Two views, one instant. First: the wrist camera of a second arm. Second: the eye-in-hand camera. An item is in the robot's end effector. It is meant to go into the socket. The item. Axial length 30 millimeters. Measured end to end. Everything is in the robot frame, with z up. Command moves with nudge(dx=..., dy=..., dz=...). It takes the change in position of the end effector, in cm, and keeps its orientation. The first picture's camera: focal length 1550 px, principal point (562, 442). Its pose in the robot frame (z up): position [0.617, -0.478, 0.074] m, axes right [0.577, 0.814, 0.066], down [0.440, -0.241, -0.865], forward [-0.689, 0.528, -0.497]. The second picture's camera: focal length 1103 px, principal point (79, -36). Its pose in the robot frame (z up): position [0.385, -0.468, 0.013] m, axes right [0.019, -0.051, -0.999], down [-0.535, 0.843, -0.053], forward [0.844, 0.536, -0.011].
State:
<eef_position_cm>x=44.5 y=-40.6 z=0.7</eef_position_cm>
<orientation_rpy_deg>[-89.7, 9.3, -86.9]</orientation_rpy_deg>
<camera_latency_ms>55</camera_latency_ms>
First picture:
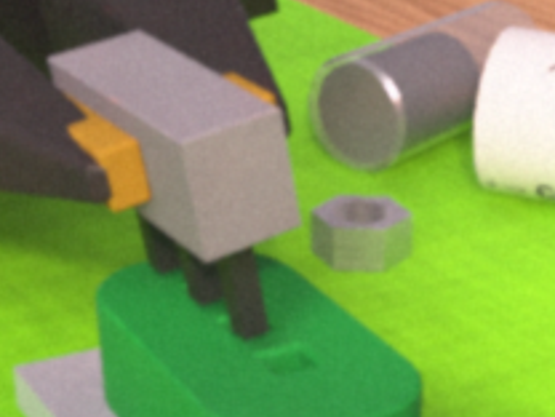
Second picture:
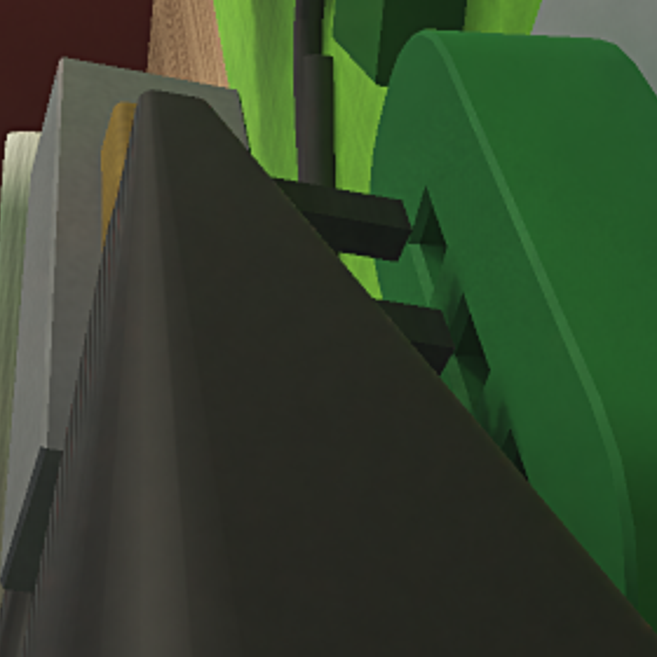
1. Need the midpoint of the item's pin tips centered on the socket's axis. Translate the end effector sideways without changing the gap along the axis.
nudge(dx=0.3, dy=0.5, dz=0.0)
